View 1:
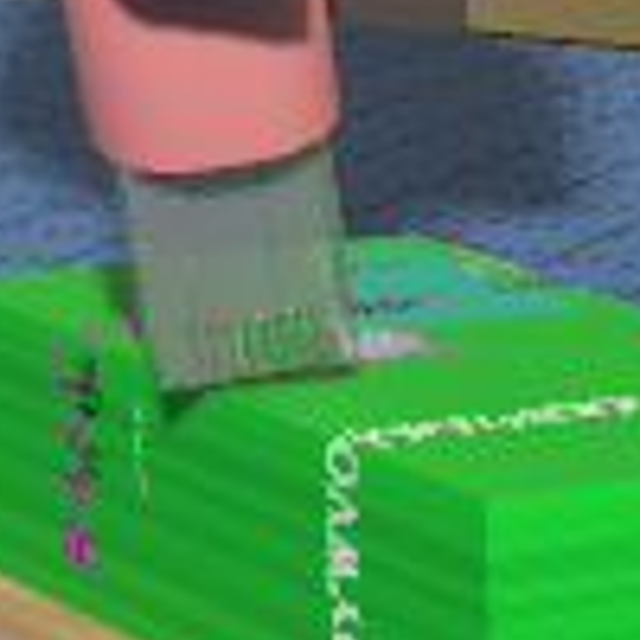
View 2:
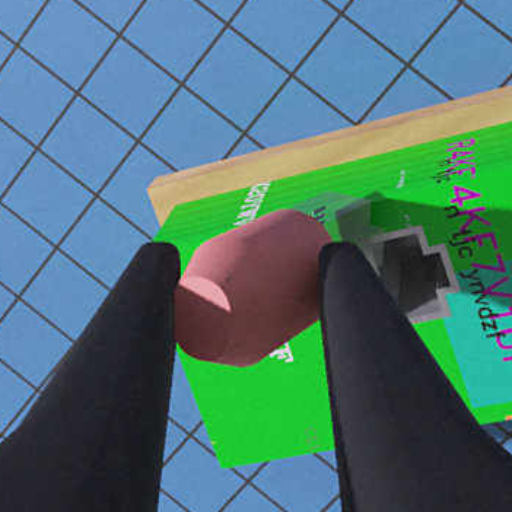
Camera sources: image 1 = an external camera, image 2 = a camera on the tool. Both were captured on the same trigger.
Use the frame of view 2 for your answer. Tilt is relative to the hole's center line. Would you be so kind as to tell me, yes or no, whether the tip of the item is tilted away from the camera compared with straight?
Yes
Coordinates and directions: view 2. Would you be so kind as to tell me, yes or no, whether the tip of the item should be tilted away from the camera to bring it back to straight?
No
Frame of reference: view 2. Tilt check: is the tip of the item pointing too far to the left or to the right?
right
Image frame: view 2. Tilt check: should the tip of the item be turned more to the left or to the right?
left
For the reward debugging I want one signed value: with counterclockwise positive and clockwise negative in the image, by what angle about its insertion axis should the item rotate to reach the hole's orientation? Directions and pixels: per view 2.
20°
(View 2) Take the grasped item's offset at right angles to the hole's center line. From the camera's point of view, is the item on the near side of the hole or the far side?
The near side.
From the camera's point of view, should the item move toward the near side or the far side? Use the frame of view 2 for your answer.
Toward the far side.
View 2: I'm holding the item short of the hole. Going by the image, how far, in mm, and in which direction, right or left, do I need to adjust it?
9 mm, right
